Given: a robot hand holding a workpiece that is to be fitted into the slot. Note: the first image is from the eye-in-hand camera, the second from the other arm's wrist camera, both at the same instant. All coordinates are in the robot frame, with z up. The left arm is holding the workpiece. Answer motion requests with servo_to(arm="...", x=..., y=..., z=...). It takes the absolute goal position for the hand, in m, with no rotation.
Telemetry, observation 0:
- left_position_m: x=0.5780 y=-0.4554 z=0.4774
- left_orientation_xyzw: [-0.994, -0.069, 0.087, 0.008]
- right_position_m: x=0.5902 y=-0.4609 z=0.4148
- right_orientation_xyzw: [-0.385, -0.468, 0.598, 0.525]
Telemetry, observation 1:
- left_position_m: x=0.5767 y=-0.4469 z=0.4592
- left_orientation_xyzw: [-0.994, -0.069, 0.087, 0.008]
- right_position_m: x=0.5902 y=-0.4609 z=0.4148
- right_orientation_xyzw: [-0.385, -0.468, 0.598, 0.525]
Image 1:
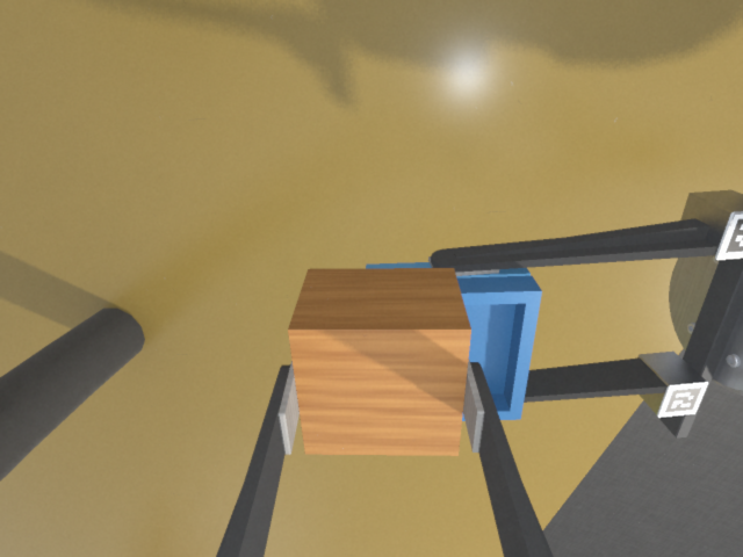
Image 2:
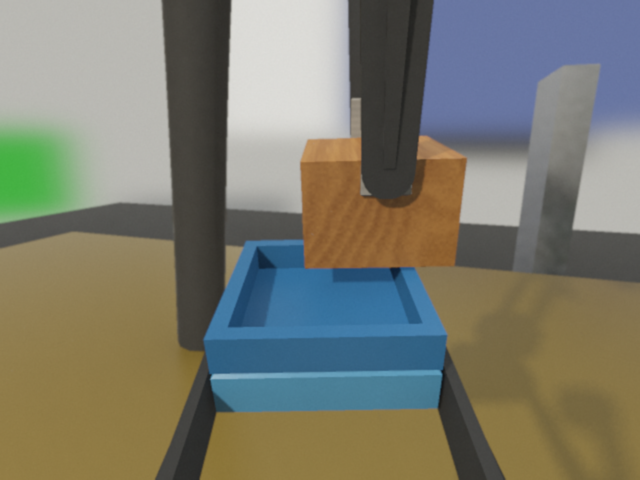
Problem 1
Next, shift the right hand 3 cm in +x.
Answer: servo_to(arm="right", x=0.6202, y=-0.4609, z=0.4148)
